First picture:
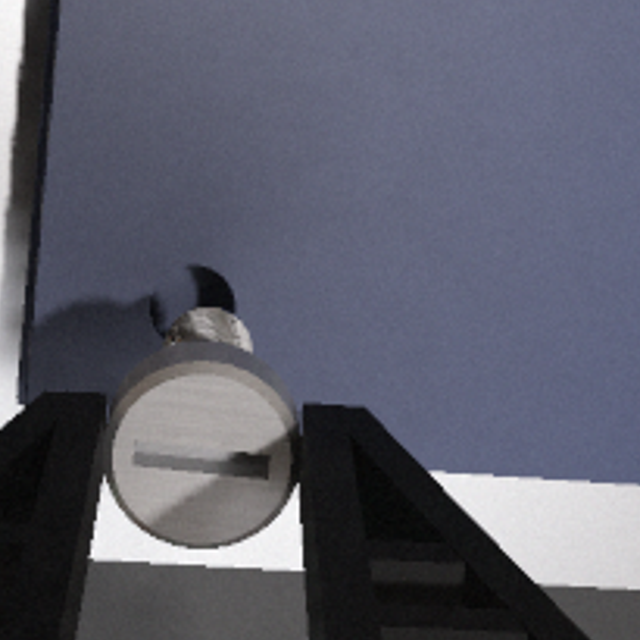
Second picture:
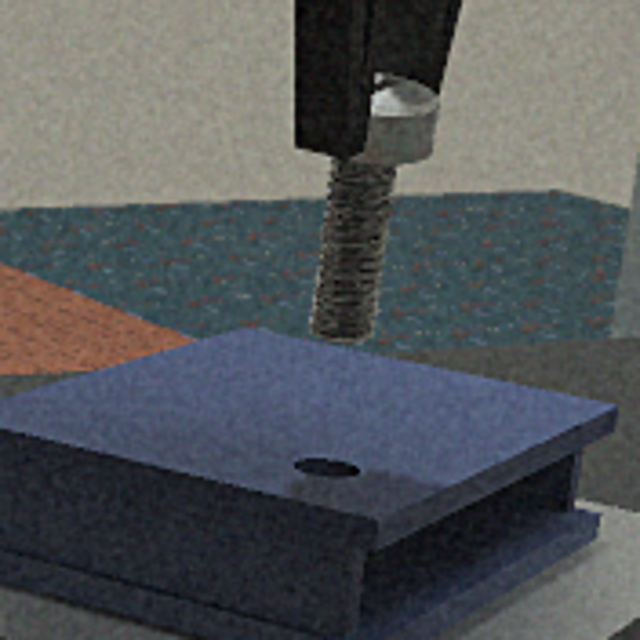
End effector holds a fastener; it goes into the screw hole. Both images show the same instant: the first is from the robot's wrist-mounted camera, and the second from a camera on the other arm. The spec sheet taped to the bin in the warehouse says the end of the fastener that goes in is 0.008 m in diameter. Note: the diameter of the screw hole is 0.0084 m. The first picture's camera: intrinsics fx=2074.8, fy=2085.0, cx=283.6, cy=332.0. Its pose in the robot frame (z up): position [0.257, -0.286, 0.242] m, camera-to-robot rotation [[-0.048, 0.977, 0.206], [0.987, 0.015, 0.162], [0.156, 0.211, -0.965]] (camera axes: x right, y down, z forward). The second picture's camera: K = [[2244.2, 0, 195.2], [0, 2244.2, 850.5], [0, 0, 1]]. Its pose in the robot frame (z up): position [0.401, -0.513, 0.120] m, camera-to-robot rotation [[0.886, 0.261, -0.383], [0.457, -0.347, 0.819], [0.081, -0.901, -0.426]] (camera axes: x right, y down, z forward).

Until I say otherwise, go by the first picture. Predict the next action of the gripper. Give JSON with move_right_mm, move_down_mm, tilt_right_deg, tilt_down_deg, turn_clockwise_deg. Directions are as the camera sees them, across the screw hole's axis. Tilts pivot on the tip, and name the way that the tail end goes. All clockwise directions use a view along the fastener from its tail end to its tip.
{"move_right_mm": 0.6, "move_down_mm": -0.2, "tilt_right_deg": 8, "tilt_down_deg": -4, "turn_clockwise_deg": 0}
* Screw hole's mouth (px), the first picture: (192, 307)
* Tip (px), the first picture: (207, 347)
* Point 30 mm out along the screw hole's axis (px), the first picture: (233, 380)
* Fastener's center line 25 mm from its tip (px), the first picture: (202, 442)
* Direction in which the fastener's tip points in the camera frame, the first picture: [-0.02, -0.29, 0.96]
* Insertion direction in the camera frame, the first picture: [-0.16, -0.21, 0.97]
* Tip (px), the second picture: (341, 333)
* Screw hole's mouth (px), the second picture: (326, 467)
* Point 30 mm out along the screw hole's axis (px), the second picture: (353, 220)
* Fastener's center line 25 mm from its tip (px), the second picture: (369, 124)
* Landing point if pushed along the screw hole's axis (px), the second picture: (326, 469)
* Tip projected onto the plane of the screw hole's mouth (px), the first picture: (186, 309)
